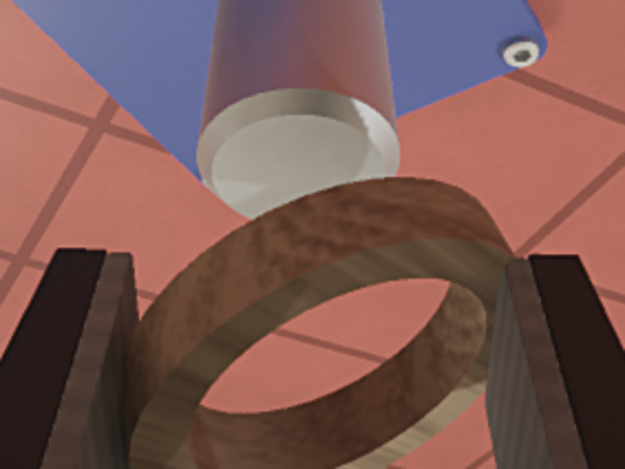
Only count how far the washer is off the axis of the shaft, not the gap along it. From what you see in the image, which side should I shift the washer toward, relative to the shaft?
The left
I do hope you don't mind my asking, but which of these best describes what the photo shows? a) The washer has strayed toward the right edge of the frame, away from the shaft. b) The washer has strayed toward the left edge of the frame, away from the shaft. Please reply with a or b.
a
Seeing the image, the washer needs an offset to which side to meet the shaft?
The left
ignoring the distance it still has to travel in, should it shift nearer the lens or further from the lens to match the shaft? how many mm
further from the lens, 5.4 mm
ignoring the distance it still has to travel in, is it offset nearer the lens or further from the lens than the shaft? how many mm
nearer the lens, 5.4 mm
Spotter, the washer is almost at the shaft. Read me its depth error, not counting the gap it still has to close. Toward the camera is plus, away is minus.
+5.4 mm
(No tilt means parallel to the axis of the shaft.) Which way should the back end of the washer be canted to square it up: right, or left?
It should be canted left.
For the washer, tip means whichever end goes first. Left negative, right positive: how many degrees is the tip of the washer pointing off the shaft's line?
-19°
